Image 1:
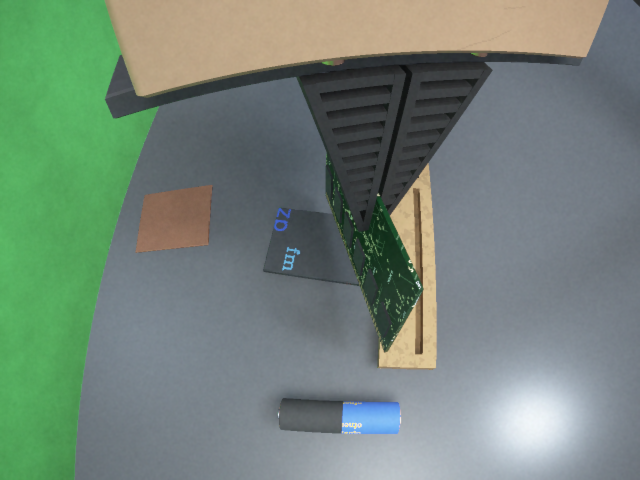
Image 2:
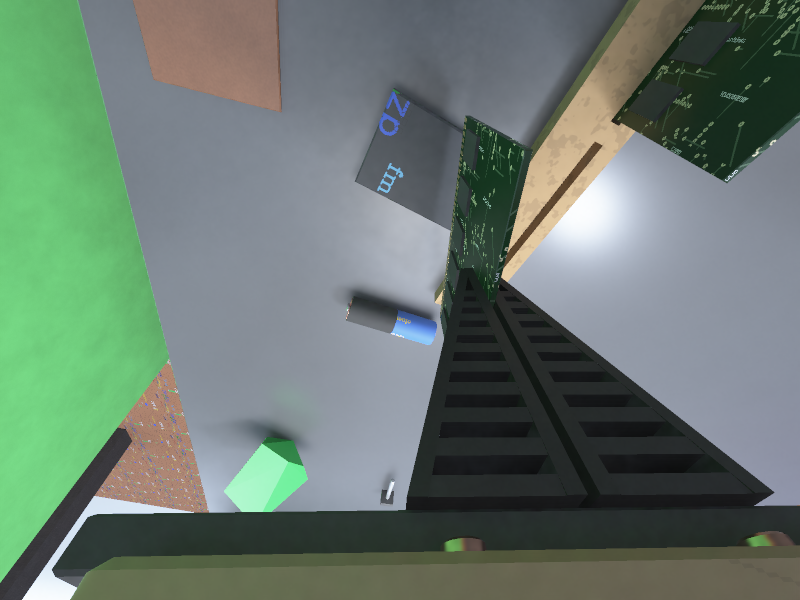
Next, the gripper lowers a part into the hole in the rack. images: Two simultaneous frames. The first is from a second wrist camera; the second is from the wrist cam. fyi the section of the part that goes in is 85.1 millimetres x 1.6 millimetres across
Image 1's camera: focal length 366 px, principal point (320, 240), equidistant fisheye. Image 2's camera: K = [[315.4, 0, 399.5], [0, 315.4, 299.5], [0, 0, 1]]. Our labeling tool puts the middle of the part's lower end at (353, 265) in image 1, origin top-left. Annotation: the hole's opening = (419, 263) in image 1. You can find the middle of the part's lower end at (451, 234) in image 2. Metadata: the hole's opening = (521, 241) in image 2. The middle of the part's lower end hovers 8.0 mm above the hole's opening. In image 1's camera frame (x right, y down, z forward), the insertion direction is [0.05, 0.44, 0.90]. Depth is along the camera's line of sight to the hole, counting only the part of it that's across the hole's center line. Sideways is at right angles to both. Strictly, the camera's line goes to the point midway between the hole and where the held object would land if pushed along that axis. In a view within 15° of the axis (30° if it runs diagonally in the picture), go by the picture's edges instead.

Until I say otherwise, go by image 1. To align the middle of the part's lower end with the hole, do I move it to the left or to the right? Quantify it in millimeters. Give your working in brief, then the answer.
Leading end at (353, 265), hole at (419, 263)
Gap along the axis ≈ 8.0 mm
Pushed straight in, it lands at (352, 271)
Its miss has a component of 61.0 px to the left
Scale that way ≈ 2.1 px/mm
Offset = 61.0 / 2.1 = 29.0 mm
Answer: 29.0 mm right
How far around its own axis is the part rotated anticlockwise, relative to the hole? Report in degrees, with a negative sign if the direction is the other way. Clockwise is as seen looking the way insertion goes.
21
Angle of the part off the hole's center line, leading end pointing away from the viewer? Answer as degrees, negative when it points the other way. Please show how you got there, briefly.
If it were straight, the part would be seen about 22° from end-on
It's seen about 30° from end-on
Its tail end leans 30 - 22 = 8° away from the viewer, so its leading end points toward the viewer
Answer: -8
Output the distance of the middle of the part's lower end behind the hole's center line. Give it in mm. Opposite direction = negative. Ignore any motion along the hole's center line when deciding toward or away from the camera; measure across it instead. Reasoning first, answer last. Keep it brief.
Image 1: leading end at (353, 265), hole at (419, 263)
Image 2: leading end at (451, 234), hole at (521, 241)
Let g be the gap along the axis, d the offset away from image 1's camera, and s the offset to the right in image 1
s ≈ -29.1 mm
In image 1 it looks -13.9 mm out along the axis: 0.42 g + 0.89 d + 0.17 s = -13.9
In image 2 it looks -13.4 mm out along the axis: 0.57 g - 0.3 d + 0.76 s = -13.4
Solving: g = 8.0 mm, d = -13.8 mm
Answer: -13.8
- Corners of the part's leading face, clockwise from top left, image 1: (326, 198), (329, 198), (386, 347), (382, 348)
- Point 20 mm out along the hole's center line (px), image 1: (427, 246)
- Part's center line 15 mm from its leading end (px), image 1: (356, 247)
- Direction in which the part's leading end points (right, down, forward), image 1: [0.00, 0.56, 0.83]
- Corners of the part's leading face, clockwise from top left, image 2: (464, 122), (468, 122), (443, 312), (440, 312)
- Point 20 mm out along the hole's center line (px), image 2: (532, 268)
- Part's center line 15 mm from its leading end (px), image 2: (458, 251)
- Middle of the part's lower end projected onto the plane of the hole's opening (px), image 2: (450, 224)
